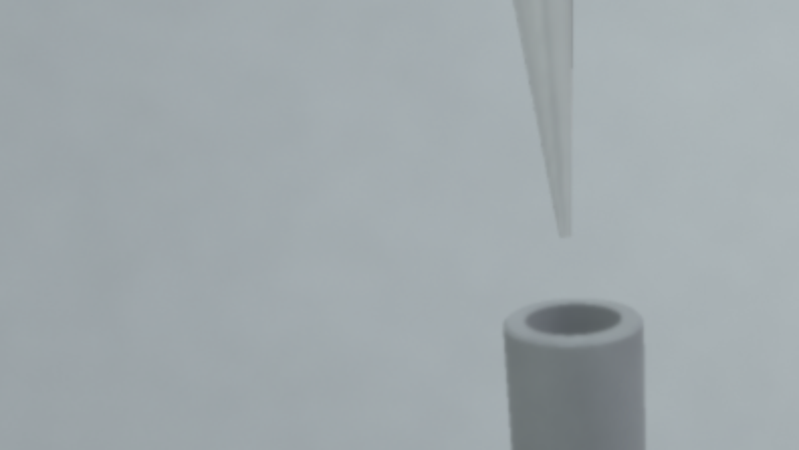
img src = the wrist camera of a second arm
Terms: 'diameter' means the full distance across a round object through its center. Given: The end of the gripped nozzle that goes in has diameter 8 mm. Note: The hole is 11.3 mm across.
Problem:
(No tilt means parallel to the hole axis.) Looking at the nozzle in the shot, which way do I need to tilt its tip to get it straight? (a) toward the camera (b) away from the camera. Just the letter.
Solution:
a
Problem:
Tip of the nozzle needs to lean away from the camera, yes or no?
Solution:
No
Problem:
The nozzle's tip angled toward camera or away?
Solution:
away
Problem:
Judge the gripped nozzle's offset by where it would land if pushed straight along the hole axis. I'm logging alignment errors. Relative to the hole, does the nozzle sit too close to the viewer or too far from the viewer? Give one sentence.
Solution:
It sits too far from the viewer.
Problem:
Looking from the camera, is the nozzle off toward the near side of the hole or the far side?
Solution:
Far side
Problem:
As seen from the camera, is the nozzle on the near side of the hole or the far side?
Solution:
far
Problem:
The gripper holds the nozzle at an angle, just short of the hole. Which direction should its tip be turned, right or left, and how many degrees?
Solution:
Left, 3 degrees
